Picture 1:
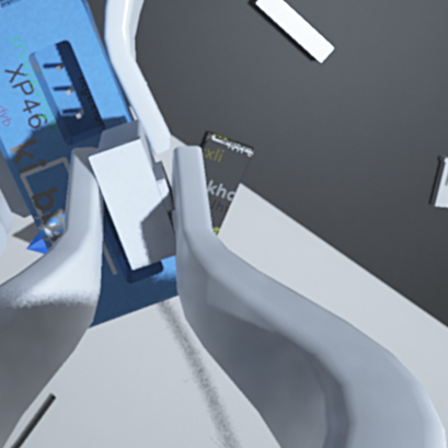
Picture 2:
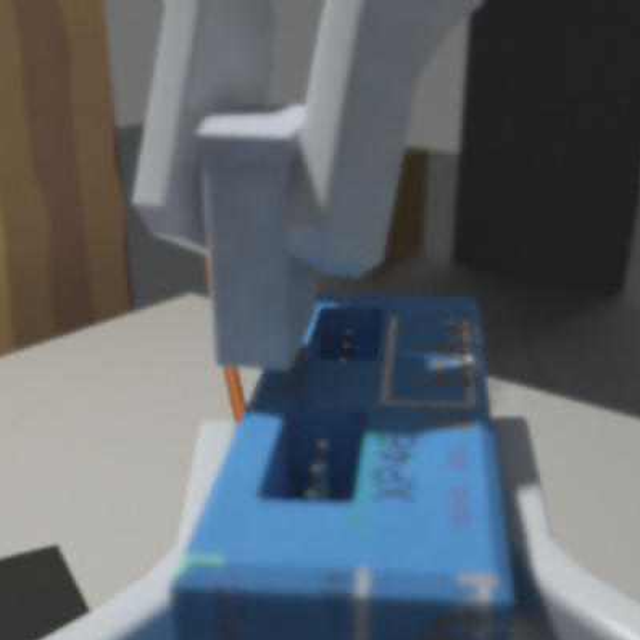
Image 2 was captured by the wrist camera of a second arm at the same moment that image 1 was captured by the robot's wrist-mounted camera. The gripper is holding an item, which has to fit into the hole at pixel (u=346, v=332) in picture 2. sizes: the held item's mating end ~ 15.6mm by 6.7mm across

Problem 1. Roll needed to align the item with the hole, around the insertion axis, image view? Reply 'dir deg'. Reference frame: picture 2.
ccw 1.9
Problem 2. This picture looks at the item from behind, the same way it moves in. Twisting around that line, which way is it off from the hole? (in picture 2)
Clockwise.
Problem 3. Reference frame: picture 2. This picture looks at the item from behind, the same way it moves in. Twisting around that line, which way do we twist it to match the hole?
Counterclockwise.
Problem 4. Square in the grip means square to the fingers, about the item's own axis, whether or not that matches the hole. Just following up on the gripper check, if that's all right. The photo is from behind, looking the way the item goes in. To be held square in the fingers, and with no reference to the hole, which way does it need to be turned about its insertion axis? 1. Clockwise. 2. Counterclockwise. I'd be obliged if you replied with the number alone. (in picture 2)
1
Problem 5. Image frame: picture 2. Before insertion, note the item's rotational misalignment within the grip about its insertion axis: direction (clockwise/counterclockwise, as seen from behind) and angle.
Counterclockwise, 18.9°
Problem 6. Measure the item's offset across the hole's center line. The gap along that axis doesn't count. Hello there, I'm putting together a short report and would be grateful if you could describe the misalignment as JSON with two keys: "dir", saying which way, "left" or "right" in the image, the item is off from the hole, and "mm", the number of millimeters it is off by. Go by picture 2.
{"dir": "left", "mm": 8}
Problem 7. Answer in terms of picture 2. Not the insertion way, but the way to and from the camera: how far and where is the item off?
11 mm too close to the camera
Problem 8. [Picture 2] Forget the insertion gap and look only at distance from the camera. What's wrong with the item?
Too close to the camera.
